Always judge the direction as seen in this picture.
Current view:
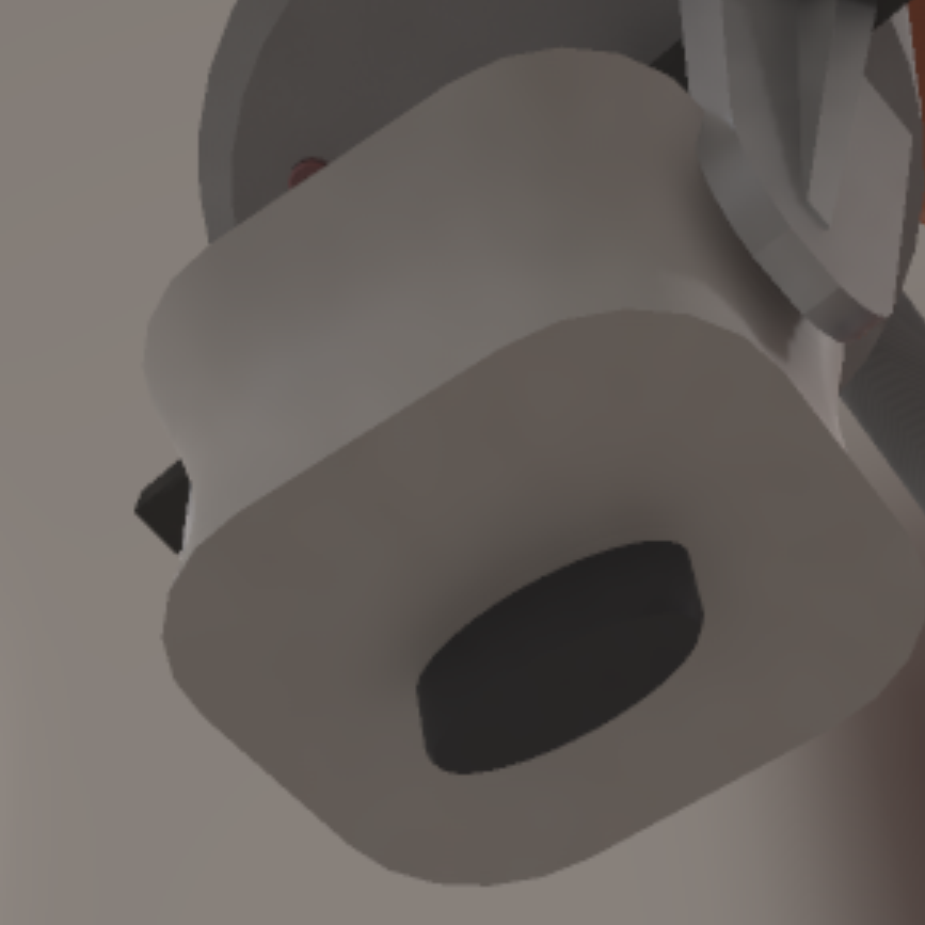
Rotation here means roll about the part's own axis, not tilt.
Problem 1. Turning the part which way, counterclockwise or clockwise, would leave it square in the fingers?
Counterclockwise
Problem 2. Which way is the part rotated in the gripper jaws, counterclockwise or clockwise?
Clockwise
